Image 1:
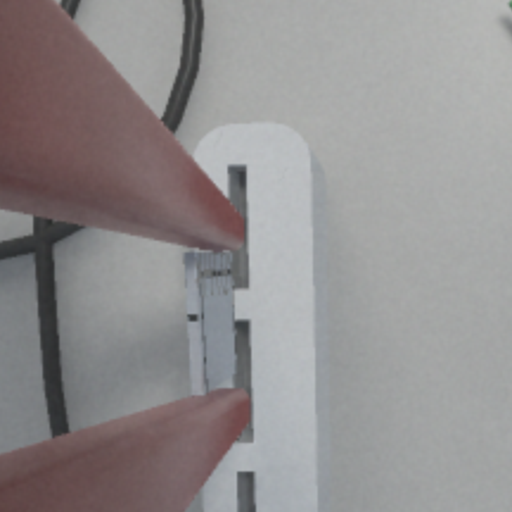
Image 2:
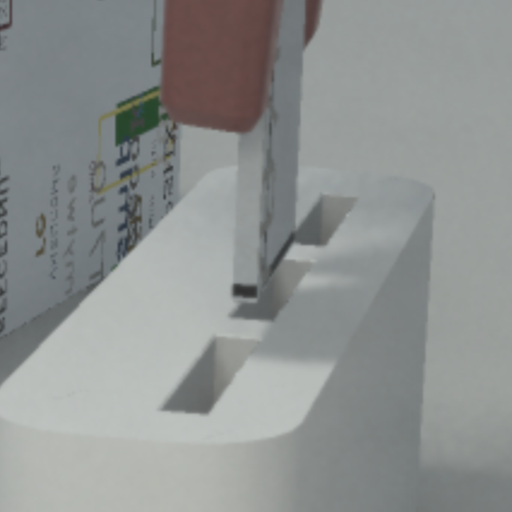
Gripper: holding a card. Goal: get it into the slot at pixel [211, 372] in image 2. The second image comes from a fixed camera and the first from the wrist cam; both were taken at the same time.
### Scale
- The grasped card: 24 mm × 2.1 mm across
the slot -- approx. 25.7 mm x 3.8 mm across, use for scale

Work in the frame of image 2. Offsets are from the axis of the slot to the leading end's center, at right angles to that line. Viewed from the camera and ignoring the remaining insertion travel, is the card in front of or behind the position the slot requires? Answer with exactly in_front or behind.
behind
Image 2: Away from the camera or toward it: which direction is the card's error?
Away from the camera.
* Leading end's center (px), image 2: (264, 272)
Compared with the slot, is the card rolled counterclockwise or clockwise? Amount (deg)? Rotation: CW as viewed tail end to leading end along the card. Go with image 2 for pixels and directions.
Counterclockwise, 1°
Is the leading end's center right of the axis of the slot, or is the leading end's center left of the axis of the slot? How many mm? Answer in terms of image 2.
Right, 4 mm
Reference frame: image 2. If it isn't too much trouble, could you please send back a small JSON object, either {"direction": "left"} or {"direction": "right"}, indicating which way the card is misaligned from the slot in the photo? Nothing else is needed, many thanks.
{"direction": "right"}
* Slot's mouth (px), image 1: (238, 227)
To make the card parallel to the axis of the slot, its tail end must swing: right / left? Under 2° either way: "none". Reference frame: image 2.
none
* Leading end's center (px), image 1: (229, 312)
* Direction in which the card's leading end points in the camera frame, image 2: [-0.10, 0.96, 0.26]
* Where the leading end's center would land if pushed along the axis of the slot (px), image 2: (261, 325)
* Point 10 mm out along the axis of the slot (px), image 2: (216, 256)
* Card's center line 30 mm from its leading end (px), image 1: (195, 323)
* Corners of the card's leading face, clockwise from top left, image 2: (271, 242), (294, 244), (256, 304), (231, 302)
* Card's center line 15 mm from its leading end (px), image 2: (271, 106)
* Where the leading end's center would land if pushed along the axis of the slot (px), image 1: (233, 311)
